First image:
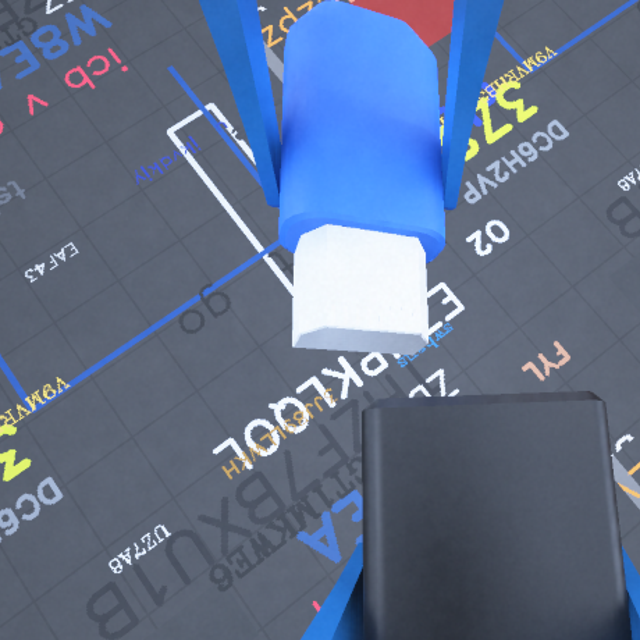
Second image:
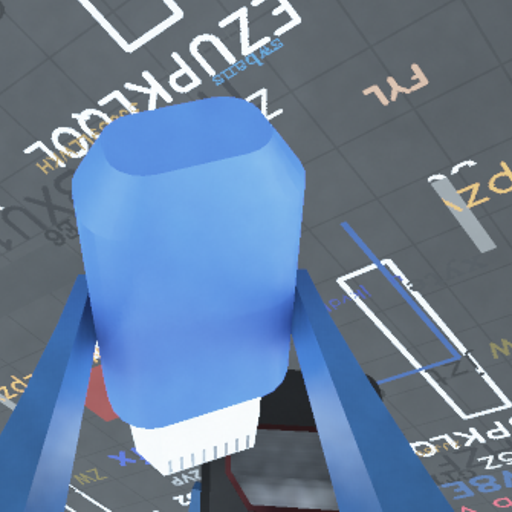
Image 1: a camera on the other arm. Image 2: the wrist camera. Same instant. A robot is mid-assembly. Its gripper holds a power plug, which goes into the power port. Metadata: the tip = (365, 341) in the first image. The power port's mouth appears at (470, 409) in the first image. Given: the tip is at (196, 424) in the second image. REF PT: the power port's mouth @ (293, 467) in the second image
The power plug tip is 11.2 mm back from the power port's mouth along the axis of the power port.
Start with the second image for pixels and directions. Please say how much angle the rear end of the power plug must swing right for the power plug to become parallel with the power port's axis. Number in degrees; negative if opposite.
0

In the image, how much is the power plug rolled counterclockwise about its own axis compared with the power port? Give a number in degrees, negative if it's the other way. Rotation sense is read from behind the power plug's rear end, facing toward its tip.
21

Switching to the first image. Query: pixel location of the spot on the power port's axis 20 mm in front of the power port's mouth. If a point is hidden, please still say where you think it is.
(463, 285)

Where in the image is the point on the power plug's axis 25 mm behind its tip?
(363, 195)

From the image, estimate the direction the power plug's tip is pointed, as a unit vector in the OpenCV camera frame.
[0.04, 0.97, -0.24]

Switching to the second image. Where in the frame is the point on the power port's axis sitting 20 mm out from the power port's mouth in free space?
(302, 396)

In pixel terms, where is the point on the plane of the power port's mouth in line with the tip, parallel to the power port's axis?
(198, 461)

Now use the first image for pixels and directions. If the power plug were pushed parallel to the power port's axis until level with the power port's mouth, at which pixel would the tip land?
(365, 413)
